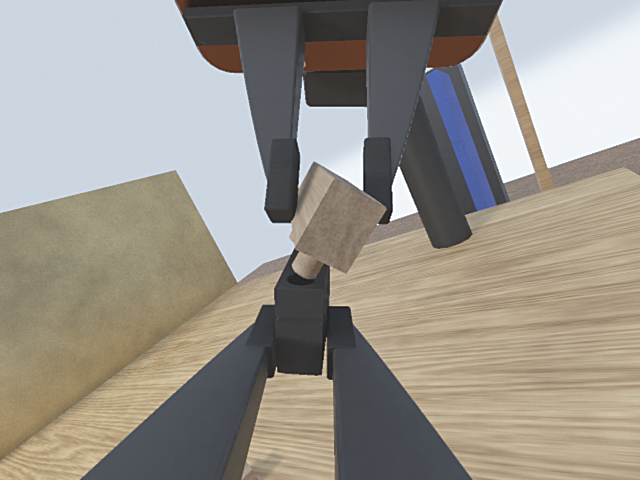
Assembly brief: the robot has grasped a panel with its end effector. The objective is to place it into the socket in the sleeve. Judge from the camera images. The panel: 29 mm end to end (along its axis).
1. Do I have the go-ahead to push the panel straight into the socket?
Not yet. Swing the panel's rear end 28.9 deg to the left, pivoting on its leading end. Roll it 12.2 deg clockwise, as seen from its rear end. Move the panel 0.0025 m to the right and 0.0017 m further from the camera. Then slide it straight in.
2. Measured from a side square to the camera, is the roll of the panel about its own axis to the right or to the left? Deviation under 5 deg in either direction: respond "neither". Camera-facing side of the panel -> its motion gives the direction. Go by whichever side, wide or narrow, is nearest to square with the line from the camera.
Right
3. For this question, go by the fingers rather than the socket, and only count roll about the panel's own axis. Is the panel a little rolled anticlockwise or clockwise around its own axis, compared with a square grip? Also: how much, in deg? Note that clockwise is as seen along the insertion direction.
Anticlockwise, 13.6 deg
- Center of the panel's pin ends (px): (299, 255)
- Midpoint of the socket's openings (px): (307, 262)
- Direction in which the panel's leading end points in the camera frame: [-0.49, 0.84, 0.22]
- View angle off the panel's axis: 73.0 deg
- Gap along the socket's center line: 0.0030 m
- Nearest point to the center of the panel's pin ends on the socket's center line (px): (307, 253)
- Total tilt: 29.0 deg
